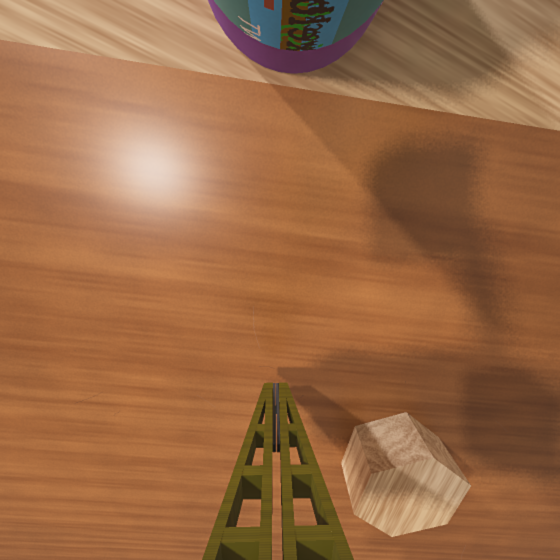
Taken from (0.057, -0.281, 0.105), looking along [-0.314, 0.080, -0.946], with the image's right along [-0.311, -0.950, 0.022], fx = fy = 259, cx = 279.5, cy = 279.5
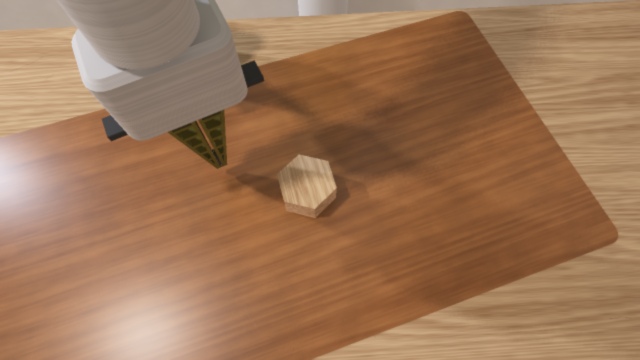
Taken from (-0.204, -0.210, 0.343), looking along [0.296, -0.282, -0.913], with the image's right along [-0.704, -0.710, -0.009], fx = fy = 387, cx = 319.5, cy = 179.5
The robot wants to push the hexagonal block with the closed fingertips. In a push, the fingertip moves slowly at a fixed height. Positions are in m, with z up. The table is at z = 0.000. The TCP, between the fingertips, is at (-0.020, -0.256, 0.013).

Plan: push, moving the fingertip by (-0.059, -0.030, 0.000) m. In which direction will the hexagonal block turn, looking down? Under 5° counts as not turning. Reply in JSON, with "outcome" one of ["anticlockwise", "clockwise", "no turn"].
{"outcome": "no turn"}

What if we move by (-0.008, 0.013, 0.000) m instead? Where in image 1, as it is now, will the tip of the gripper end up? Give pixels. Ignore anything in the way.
(253, 407)

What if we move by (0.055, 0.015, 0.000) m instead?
(191, 283)

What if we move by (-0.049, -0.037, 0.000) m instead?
(379, 443)

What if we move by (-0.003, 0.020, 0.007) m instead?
(233, 414)

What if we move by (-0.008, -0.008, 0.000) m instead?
(298, 396)

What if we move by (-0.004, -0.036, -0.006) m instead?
(352, 361)
